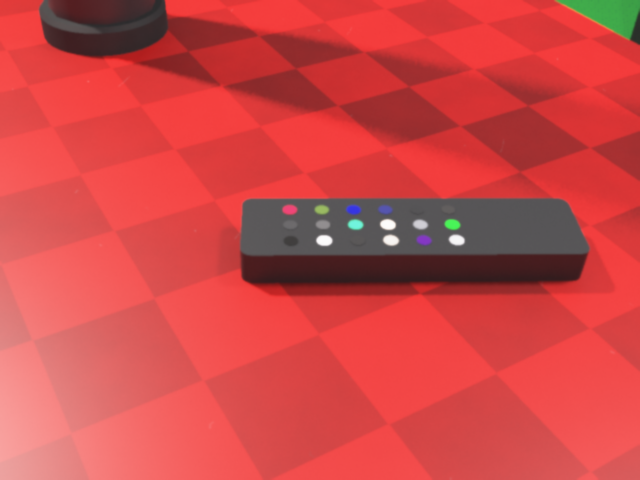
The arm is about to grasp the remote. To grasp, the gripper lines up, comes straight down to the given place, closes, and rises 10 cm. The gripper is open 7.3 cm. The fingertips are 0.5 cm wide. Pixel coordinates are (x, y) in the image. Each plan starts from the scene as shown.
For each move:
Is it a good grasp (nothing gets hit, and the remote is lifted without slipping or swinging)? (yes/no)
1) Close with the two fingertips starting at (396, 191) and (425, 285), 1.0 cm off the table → yes
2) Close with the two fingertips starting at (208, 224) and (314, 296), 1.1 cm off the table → no
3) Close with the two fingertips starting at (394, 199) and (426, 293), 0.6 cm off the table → yes
